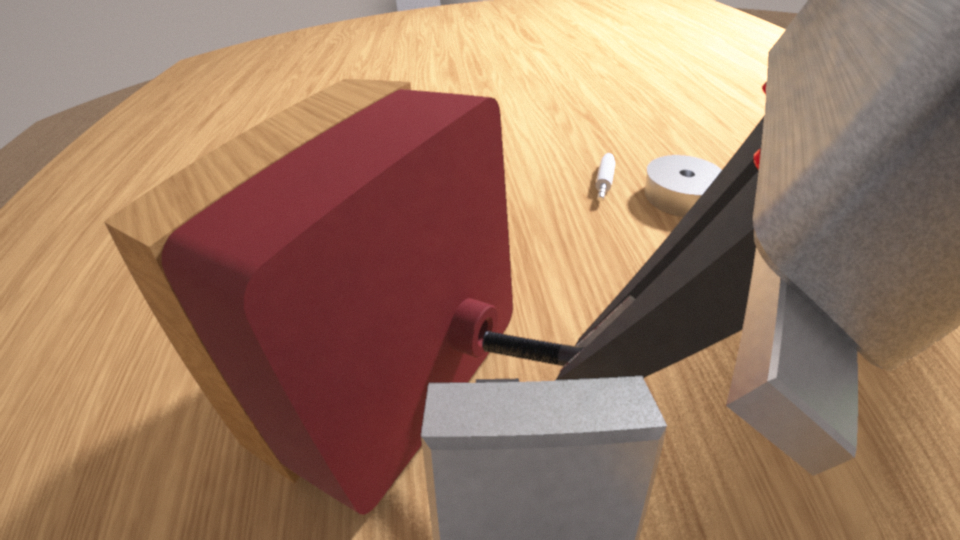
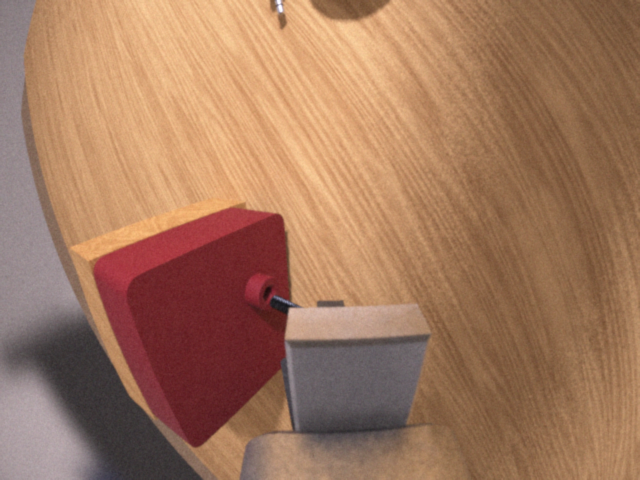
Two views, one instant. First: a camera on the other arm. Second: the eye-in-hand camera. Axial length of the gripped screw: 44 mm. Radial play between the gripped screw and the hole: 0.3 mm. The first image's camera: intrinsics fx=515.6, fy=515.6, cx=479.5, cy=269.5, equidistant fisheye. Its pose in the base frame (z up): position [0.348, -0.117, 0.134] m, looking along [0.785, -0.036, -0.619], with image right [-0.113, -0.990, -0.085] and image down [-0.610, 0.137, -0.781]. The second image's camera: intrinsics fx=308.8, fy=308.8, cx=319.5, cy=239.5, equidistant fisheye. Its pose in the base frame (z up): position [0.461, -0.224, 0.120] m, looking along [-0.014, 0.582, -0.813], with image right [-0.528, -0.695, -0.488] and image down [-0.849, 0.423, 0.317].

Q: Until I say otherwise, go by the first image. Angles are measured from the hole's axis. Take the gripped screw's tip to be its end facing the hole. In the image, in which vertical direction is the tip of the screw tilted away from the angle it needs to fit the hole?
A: Down
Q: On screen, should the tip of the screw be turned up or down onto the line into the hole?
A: up
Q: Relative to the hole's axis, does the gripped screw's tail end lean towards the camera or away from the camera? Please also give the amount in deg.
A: 7.4° towards
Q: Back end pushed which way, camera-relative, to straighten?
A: Away from the camera.
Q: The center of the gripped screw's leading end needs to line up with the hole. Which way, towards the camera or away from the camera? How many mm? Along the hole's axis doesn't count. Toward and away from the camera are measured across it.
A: 1.8 mm away
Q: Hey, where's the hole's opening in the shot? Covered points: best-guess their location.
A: (485, 331)
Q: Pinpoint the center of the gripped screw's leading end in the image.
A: (487, 341)
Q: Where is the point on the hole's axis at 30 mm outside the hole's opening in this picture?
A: (584, 364)
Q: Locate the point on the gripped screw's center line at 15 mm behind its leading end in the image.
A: (535, 350)
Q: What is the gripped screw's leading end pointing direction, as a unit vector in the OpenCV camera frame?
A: [-0.85, -0.09, 0.52]
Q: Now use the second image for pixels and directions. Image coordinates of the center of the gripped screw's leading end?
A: (274, 301)
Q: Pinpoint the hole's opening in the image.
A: (269, 294)
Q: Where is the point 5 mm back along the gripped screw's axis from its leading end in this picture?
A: (282, 305)
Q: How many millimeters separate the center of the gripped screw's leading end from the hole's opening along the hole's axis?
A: 2.2 mm
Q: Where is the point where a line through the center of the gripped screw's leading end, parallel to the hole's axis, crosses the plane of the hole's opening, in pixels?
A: (270, 300)
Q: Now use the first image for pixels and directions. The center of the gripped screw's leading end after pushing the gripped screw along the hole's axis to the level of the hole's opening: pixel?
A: (480, 339)
